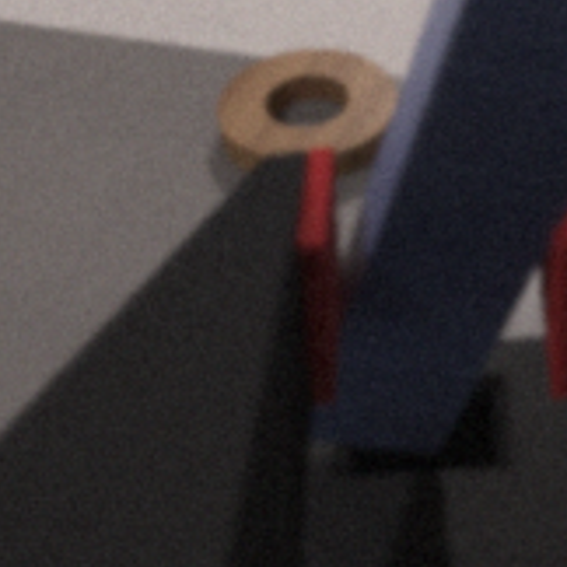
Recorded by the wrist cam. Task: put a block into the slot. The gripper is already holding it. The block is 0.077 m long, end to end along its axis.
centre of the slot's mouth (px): [422, 423]
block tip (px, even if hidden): [370, 410]
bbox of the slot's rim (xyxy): [346, 383, 498, 466]
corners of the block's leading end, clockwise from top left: [314, 373], [428, 387], [427, 448], [309, 435]
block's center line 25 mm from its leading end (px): [421, 293]
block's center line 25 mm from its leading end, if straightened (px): [353, 242]
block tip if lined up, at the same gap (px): [421, 407]
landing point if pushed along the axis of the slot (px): [372, 426]
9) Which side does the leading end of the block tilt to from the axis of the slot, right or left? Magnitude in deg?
14° left
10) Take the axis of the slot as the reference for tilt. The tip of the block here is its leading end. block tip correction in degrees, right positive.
14
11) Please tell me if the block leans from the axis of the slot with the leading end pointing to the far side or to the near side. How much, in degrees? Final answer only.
15° to the far side
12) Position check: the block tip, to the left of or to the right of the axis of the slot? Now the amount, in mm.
5 mm left
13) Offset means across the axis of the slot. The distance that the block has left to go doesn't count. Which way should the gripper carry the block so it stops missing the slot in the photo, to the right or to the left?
It should carry it to the right.
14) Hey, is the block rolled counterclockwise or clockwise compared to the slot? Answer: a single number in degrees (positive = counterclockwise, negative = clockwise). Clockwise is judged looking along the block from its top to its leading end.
0
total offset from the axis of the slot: 5 mm
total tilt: 20°
